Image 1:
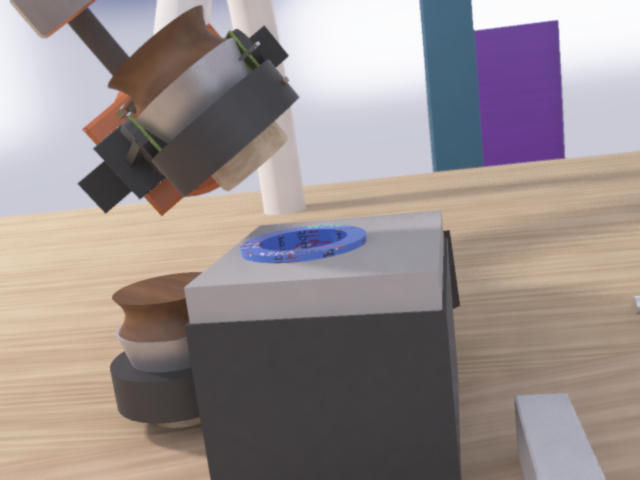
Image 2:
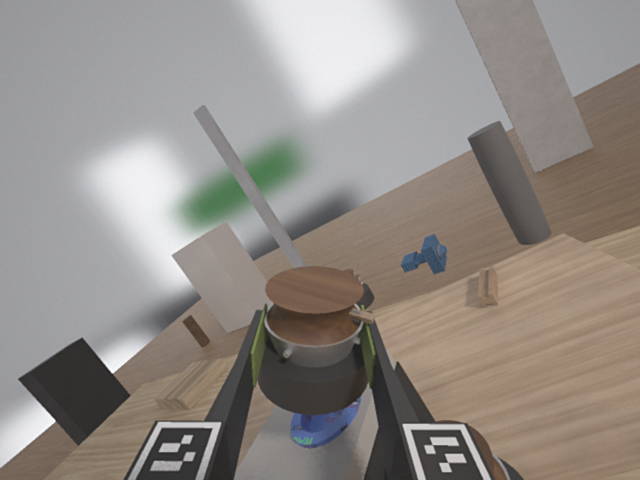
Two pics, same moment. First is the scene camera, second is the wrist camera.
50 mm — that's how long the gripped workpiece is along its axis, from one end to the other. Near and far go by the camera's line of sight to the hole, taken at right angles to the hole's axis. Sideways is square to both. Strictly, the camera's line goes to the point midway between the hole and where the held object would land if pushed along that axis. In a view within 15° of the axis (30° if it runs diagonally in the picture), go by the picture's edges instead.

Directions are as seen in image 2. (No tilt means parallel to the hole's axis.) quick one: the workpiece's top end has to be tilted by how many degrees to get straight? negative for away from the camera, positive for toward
-21°
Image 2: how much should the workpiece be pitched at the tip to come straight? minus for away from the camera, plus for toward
+21°
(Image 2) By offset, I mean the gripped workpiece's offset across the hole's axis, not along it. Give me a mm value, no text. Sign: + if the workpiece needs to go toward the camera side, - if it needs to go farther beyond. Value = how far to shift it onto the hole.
-16
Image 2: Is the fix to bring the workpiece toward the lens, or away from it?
Away from the lens, 16 mm.
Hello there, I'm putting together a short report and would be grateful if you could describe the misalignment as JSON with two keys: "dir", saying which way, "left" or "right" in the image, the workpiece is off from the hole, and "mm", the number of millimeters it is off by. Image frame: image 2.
{"dir": "right", "mm": 3}
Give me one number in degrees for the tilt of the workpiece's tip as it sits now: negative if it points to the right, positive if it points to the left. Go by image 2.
+26°
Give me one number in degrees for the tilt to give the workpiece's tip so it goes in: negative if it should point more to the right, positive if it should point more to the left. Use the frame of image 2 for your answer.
-26°
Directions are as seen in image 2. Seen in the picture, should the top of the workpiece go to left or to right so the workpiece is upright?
left
